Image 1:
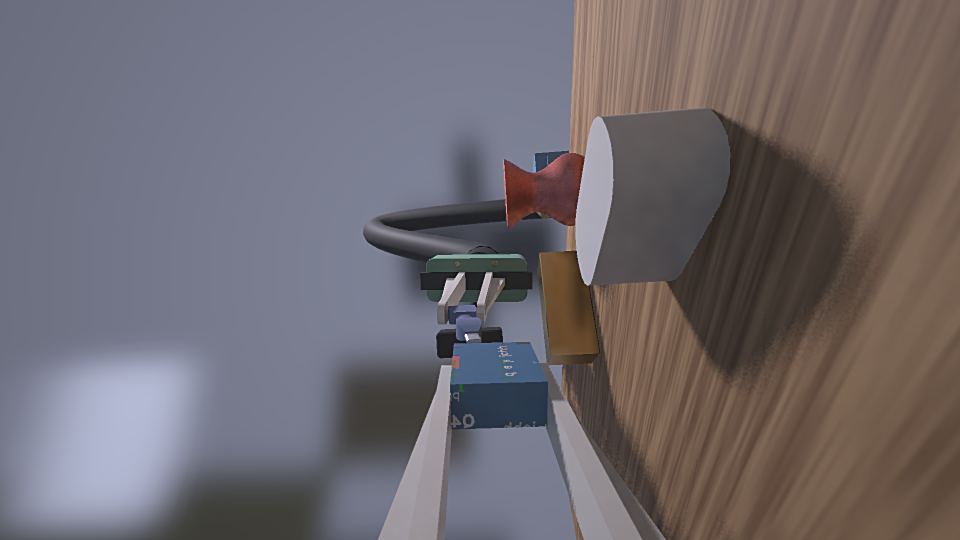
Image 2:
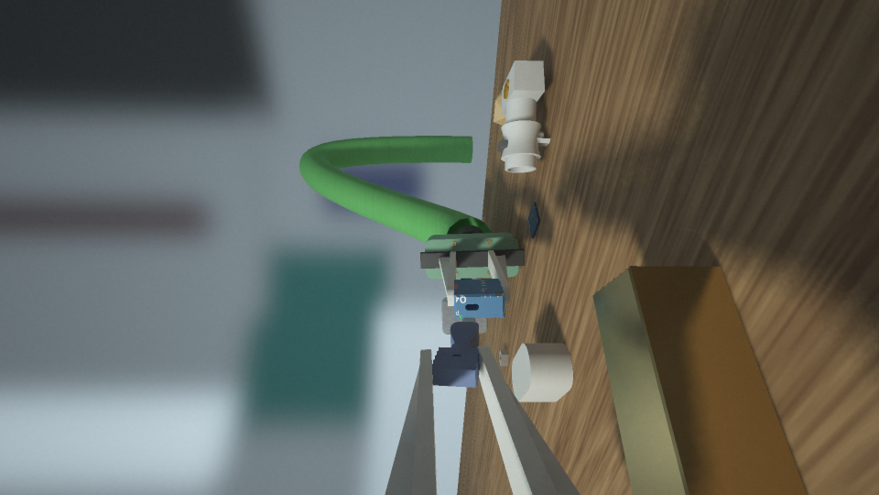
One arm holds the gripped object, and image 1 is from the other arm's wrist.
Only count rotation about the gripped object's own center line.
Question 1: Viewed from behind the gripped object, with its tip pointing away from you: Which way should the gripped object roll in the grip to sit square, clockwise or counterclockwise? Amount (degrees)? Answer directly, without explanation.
Counterclockwise, 0.1 degrees
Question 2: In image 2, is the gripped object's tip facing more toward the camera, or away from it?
Away
